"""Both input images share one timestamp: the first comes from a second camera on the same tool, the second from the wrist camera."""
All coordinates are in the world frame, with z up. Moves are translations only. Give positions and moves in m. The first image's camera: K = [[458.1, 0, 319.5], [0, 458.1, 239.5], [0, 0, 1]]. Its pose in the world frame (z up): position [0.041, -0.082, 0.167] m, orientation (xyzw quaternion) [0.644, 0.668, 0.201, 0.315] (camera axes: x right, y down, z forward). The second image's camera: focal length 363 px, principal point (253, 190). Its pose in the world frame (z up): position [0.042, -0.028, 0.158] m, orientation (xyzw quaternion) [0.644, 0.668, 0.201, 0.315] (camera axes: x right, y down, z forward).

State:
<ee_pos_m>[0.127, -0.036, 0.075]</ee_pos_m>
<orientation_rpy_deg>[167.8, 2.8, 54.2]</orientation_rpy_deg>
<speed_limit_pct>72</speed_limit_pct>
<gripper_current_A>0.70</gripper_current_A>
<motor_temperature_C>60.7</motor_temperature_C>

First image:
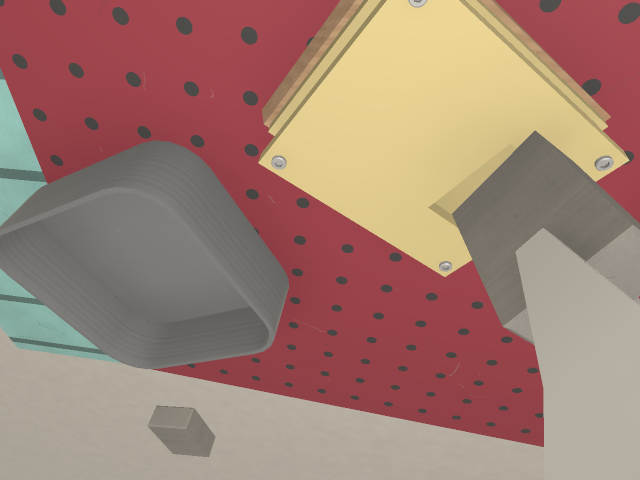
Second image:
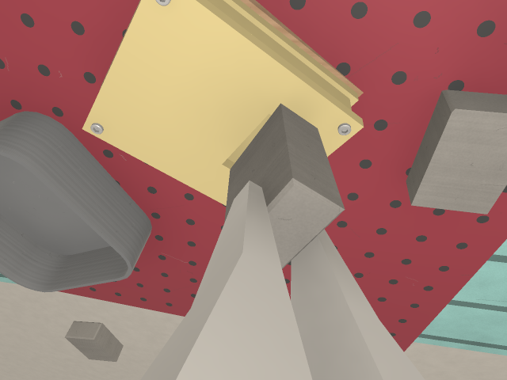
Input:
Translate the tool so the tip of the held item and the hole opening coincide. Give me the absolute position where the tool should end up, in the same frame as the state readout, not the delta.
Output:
[0.134, -0.042, 0.068]
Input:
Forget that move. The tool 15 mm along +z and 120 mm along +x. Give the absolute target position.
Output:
[0.247, -0.036, 0.090]
